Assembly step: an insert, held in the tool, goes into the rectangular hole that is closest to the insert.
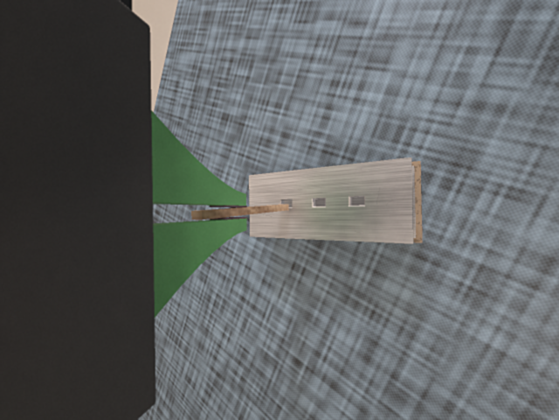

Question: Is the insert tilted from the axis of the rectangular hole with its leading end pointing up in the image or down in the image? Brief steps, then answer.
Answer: Leading end at (284, 207)
50 mm back along its center line: (229, 212)
If it were straight, that would be at (235, 206)
The difference has a component of 5.7 px down in the image
At about 1.98 px/mm, that's 5.7 / 1.98 = 2.9 mm
Its back end leans asin(2.9 / 50) = 3° that way, so its leading end points up in the image
So: up

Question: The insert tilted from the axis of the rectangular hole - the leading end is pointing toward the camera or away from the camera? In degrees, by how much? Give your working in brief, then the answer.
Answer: Leading end at (284, 207)
50 mm back along its center line: (229, 212)
If it were straight, that would be at (235, 206)
The difference has a component of 5.9 px away from the camera
At about 1.51 px/mm, that's 5.9 / 1.51 = 3.9 mm
Its back end leans asin(3.9 / 50) = 4° that way, so its leading end points toward the camera
So: 4 degrees toward

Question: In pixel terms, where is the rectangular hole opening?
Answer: (286, 203)

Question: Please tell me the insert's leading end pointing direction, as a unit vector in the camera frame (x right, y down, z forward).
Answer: [0.57, -0.06, 0.82]

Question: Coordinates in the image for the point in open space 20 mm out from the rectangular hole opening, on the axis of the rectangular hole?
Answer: (270, 203)

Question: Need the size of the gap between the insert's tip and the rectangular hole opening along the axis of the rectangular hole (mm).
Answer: 2.0

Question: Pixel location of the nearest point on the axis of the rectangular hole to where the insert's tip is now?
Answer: (284, 203)

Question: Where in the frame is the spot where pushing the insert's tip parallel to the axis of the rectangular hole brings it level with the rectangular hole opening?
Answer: (285, 207)
